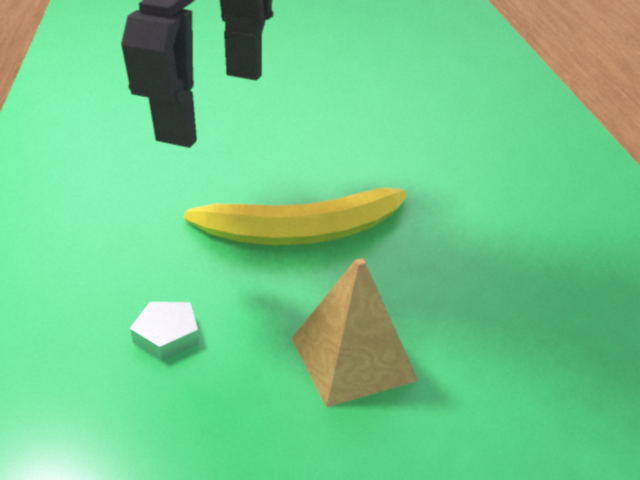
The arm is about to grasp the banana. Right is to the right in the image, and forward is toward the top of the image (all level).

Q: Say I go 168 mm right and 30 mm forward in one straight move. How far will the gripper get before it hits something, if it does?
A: All the way
